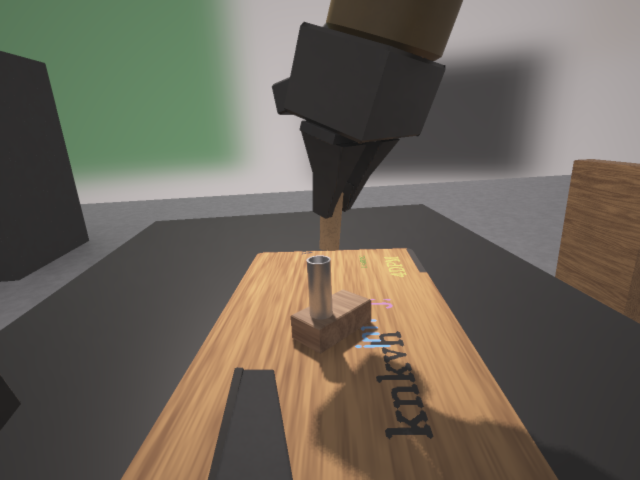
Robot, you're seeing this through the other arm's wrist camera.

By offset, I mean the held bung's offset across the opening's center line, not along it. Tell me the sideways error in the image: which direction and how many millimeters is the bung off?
Right, 8.3 mm
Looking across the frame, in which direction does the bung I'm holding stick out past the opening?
To the right.
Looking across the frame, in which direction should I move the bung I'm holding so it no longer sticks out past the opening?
To the left.
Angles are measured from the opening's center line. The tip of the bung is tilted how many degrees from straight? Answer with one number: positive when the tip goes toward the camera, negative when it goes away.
+7.1°
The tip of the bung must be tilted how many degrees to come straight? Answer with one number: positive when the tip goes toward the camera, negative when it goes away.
-7.1°
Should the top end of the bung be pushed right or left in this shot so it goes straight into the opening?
Left.
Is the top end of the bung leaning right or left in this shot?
Right.
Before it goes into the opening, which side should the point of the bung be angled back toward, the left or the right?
It should be angled back toward the right.
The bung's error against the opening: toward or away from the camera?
Toward
